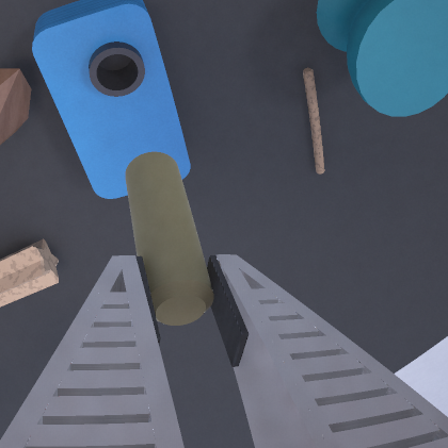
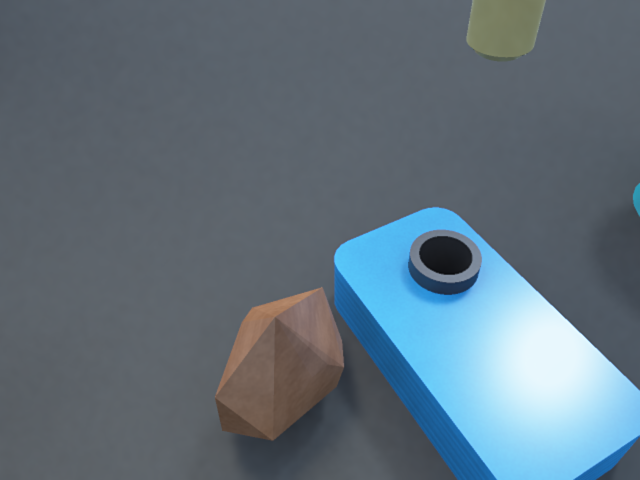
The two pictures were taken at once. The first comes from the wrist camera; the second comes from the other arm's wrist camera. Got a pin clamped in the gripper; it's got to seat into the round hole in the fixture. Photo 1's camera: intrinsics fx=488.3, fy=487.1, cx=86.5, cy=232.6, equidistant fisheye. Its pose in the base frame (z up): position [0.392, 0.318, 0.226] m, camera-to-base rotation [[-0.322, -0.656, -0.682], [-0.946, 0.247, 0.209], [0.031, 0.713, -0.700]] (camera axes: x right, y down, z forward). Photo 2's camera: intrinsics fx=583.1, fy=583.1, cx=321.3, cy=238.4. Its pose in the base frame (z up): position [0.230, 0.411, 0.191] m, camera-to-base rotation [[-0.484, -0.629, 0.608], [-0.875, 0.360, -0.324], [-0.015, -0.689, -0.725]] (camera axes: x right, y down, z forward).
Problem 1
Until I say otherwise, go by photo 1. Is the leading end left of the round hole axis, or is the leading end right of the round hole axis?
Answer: right

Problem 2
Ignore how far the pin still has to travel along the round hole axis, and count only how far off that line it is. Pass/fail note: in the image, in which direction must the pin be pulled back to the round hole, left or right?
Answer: Left

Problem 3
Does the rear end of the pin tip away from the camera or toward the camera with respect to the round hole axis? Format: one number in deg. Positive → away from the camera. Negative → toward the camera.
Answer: -1.4

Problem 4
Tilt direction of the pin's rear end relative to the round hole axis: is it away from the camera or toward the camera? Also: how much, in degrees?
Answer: toward, 1.4°

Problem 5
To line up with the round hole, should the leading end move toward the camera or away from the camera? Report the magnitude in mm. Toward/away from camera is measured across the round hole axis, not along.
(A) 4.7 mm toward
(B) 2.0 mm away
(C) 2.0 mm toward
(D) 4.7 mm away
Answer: B

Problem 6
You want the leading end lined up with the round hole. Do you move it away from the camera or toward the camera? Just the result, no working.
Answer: away

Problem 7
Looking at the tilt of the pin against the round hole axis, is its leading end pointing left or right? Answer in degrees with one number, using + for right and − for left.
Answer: -0.5
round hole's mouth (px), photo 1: (117, 72)
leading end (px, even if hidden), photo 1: (151, 169)
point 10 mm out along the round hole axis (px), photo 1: (119, 85)
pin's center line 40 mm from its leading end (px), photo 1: (176, 290)
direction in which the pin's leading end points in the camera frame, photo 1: [-0.03, -0.70, 0.72]
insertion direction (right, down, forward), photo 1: [-0.03, -0.71, 0.70]
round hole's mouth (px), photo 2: (445, 254)
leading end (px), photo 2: (498, 50)
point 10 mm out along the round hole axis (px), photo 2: (450, 230)
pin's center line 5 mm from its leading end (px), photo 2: (502, 27)
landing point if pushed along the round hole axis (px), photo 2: (454, 245)
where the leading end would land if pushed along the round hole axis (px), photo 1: (127, 65)
